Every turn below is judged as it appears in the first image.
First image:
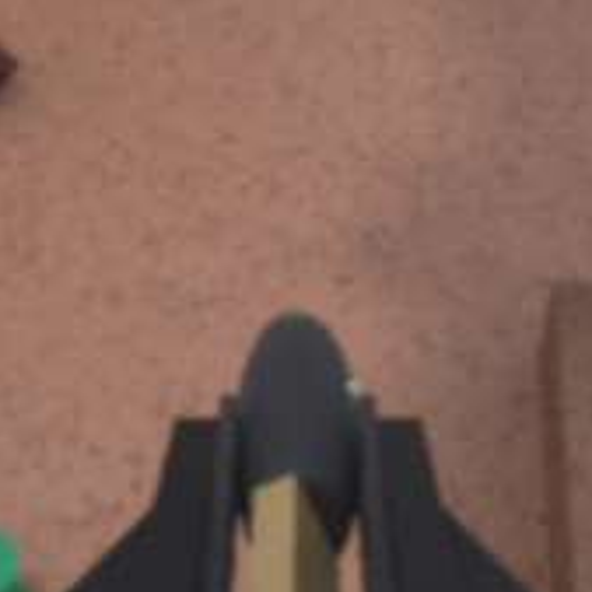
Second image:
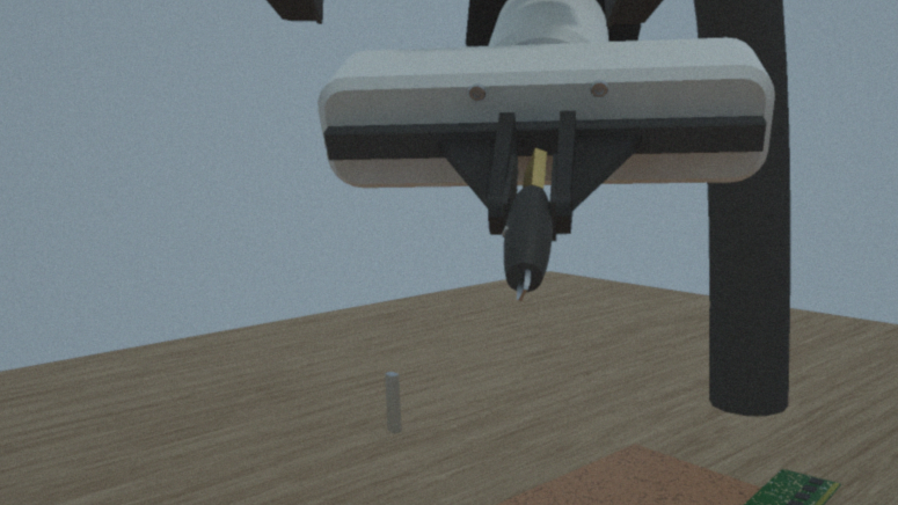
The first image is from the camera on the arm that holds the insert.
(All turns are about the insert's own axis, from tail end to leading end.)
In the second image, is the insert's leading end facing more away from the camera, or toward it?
toward
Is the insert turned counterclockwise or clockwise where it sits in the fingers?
counterclockwise
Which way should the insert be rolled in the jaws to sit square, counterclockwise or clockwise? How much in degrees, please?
24 degrees clockwise
